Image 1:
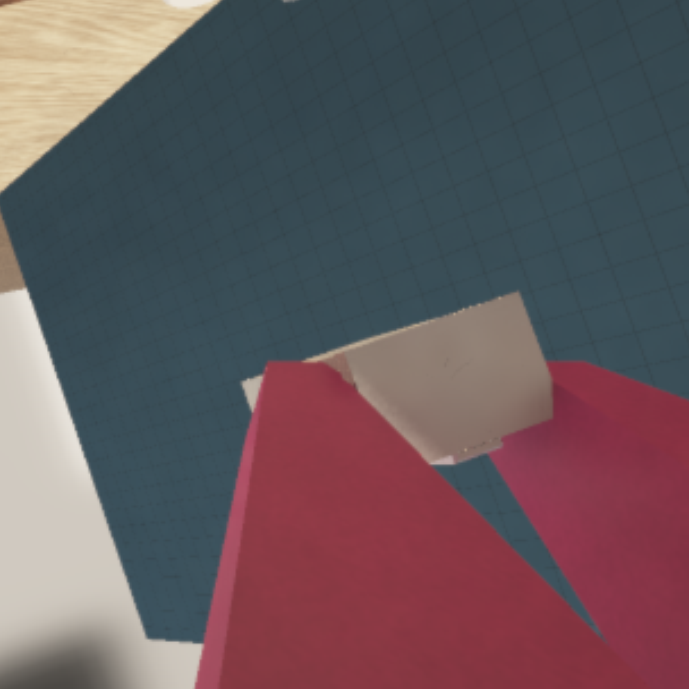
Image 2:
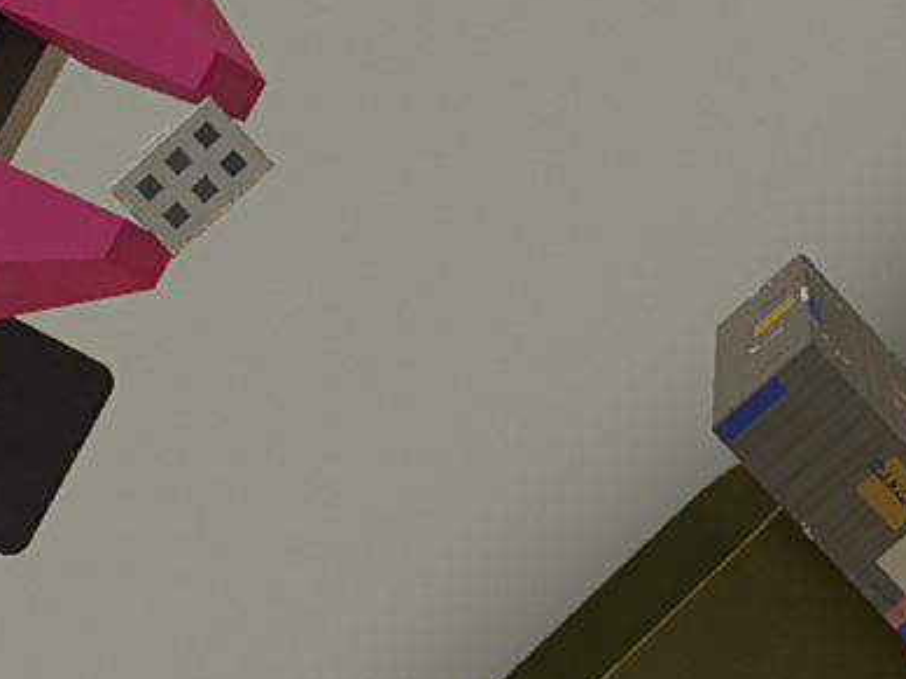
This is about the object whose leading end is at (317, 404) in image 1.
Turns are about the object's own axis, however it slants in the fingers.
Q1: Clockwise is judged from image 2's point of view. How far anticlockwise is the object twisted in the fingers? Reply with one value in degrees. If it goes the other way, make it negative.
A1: -19

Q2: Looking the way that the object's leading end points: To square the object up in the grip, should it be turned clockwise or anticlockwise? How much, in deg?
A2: clockwise, 19°

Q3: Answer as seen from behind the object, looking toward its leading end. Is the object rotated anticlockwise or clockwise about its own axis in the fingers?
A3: anticlockwise
